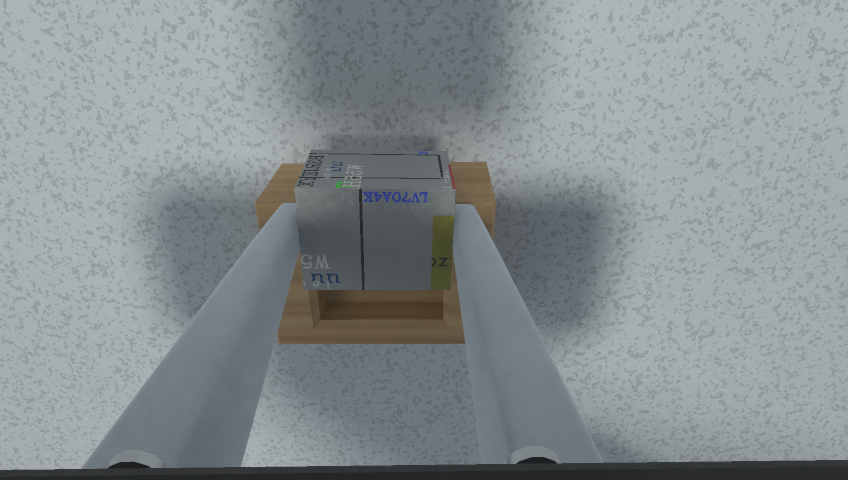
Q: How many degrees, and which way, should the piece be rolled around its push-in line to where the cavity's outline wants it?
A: 2.2° counterclockwise.
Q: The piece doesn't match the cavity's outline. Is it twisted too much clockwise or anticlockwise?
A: clockwise
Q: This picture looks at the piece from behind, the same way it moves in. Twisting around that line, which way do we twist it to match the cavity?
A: Counterclockwise.
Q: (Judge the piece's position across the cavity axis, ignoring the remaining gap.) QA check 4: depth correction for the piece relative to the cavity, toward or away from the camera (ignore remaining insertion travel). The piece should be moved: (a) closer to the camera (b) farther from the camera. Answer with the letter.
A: b
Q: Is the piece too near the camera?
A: Yes
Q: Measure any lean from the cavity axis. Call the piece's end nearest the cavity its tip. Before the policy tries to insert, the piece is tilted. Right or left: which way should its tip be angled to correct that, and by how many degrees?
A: Right, 2.8 degrees
